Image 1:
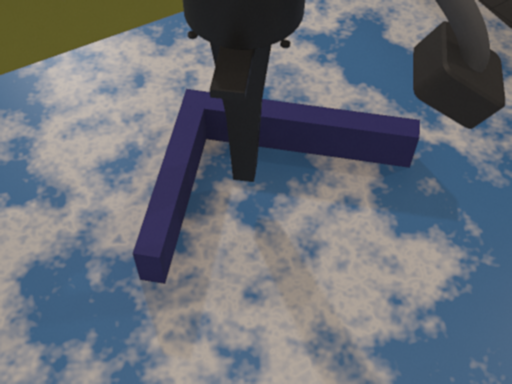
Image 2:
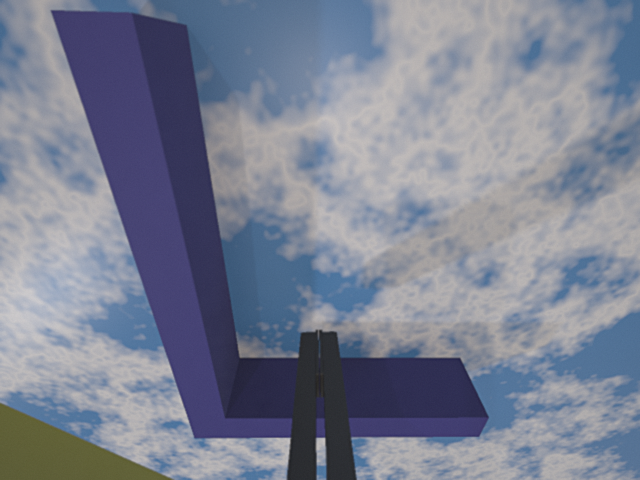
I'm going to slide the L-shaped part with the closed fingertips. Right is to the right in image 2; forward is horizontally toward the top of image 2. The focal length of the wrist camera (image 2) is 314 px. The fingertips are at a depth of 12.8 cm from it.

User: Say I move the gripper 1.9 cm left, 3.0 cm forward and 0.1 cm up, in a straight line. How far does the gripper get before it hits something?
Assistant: All the way

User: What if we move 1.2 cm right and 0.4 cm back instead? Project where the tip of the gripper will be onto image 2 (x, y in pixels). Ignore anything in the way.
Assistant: [348, 347]

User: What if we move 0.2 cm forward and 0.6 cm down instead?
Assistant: [318, 325]
